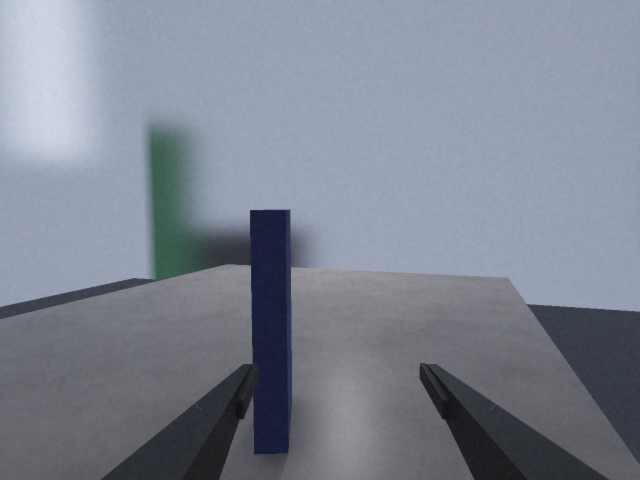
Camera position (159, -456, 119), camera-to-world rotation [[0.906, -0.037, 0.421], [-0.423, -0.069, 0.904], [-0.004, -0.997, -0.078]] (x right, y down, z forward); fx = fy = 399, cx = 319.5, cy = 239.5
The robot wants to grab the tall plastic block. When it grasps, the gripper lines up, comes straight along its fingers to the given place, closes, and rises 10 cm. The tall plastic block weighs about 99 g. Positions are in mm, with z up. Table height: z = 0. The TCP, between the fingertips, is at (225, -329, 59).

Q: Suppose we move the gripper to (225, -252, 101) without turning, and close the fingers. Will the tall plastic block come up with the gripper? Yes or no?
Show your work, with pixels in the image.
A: Open fingertips: (217, 241) and (327, 241)
Their height above the table: 101 mm
Way in: clear.
The fingers overlap it by 28 mm from their tips.
Width at the pads: 16 mm
Once gripped, the pads press on it head-on.
Weight: about 99 g
Center of mass: (274, 318)
The pads can hold that.
Answer: Yes

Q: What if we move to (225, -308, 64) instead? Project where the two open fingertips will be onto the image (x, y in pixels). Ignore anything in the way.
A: (244, 341) and (386, 341)

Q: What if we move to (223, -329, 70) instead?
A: (251, 344) and (413, 343)

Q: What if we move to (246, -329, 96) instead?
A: (310, 267) and (464, 267)
